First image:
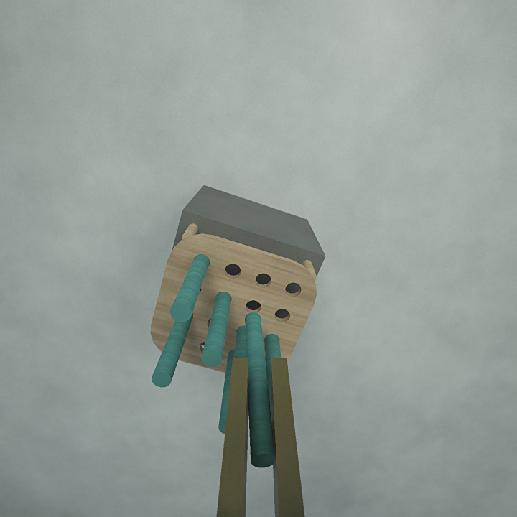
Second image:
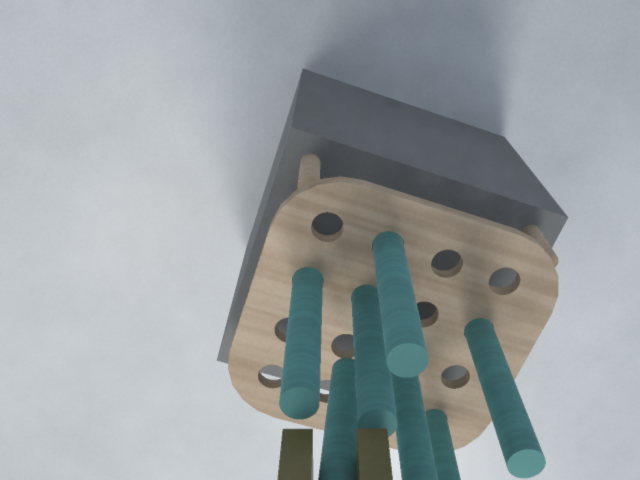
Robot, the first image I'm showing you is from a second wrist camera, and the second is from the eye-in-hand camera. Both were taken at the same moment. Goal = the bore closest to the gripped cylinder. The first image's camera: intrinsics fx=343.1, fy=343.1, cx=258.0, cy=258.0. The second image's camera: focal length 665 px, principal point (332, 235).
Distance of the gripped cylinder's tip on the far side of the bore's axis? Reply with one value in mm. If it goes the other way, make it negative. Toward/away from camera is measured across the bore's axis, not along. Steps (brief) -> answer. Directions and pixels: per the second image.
The second image: tip at (346, 371), bore at (346, 346)
The first image: tip at (252, 318), bore at (253, 307)
Let g be the gap along the axis, d the offset away from the second image's camera, and s the offset to the right in the second image
s ≈ 0.0 mm
In the second image it looks 5.8 mm out along the axis: 0.57 g + 0.82 d = 5.8
In the first image it looks 5.1 mm out along the axis: 0.5 g - 0.87 d + 0.06 s = 5.1
Solving: g = 10.2 mm, d = 0.0 mm
Answer: 0.0
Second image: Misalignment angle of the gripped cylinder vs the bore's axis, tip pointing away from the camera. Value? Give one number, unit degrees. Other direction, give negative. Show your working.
If it were straight, the gripped cylinder would be seen about 37° from end-on
It's seen about 29° from end-on
Its back end leans 37 - 29 = 8° nearer to the camera, so its tip points further from the camera
Answer: 8
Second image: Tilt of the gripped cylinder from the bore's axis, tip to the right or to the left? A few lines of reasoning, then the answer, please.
Tip at (346, 371)
30 mm back along its center line: (340, 447)
If it were straight, that would be at (349, 465)
The difference has a component of 8.6 px to the left
At about 5.15 px/mm, that's 8.6 / 5.15 = 1.7 mm
Its back end leans asin(1.7 / 30) = 3° that way, so its tip points to the right
Answer: Right
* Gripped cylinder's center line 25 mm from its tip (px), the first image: (255, 360)
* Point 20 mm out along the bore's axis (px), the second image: (347, 398)
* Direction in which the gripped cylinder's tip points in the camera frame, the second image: [0.06, -0.30, 0.95]
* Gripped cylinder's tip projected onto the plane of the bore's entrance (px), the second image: (346, 346)
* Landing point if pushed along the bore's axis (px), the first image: (253, 307)
